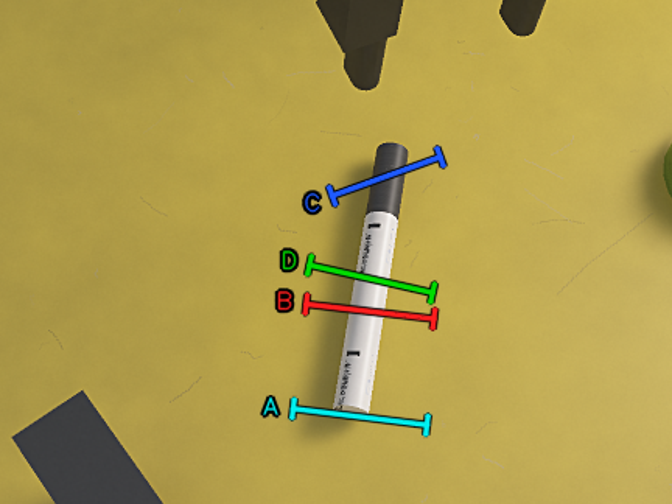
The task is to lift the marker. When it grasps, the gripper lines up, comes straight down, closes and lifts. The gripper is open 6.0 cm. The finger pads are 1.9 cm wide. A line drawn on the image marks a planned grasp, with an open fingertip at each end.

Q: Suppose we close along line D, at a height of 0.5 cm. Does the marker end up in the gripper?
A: No
